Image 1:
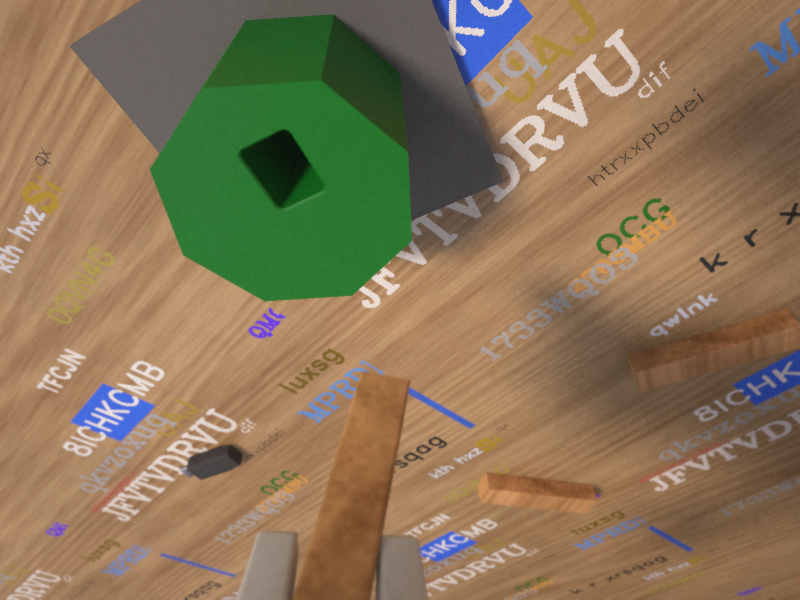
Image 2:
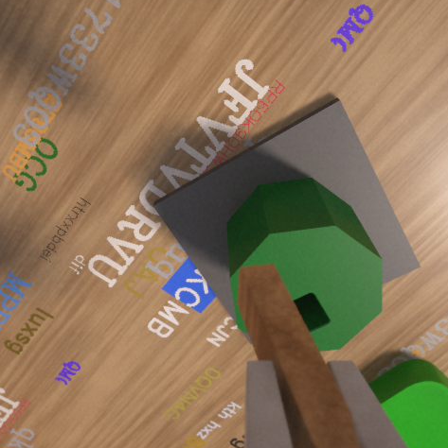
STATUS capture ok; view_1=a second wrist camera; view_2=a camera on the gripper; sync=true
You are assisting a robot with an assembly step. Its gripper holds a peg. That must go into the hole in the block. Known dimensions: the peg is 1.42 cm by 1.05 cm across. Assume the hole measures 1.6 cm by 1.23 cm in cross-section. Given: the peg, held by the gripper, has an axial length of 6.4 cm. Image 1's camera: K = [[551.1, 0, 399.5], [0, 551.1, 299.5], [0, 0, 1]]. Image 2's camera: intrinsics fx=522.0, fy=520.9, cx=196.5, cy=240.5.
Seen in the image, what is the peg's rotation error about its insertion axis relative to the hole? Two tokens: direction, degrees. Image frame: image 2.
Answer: clockwise 32
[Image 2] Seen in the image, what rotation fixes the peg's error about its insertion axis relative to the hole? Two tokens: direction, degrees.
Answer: anticlockwise 32
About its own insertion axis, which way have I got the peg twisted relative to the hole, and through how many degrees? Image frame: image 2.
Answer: Clockwise, through 32 degrees.
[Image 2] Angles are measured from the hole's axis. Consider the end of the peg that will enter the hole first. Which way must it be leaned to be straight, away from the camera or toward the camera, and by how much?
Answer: Away from the camera, 7°
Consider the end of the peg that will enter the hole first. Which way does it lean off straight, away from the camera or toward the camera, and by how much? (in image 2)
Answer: Toward the camera, 7°
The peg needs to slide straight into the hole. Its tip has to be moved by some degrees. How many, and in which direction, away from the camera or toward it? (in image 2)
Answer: 7 degrees, away from the camera.
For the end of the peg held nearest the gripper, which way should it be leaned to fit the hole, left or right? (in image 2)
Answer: left
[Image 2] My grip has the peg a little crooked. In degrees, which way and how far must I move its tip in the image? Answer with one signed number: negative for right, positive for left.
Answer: -10°
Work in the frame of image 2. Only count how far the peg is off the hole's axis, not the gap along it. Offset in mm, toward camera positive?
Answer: 39.0 mm
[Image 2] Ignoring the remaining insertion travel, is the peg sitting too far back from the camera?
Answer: No.
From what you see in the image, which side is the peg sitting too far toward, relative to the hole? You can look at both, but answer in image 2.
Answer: The left
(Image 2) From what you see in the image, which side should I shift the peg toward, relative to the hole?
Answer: The right
